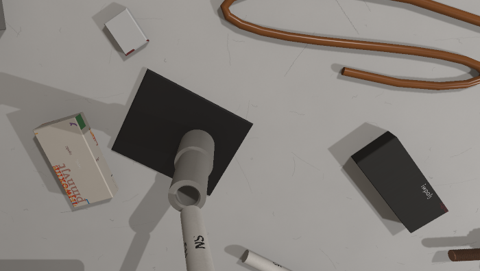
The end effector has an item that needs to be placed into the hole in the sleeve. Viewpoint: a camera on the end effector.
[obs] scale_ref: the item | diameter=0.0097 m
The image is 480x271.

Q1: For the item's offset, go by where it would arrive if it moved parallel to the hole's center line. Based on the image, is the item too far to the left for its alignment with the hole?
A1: No

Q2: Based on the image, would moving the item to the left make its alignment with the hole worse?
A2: No

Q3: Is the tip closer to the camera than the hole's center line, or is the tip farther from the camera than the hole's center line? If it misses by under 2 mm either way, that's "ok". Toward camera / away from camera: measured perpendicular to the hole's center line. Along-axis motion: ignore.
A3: farther

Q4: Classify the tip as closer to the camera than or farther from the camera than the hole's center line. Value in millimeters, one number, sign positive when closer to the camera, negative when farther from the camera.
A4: -5.7

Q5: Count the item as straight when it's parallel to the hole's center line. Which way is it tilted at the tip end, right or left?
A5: left

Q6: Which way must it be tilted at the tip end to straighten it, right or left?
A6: right

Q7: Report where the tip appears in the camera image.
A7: (191, 214)

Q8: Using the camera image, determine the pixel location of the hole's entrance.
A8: (187, 196)

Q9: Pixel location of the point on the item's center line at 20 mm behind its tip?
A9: (196, 244)

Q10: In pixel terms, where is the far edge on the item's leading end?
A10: (189, 223)

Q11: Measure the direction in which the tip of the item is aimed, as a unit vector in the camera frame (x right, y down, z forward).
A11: [-0.18, -0.40, 0.90]

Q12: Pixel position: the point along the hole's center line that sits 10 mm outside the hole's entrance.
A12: (184, 208)

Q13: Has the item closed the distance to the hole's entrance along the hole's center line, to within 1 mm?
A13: no

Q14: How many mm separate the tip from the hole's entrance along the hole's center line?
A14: 4.7 mm

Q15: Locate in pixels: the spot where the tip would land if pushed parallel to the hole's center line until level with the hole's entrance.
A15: (192, 208)
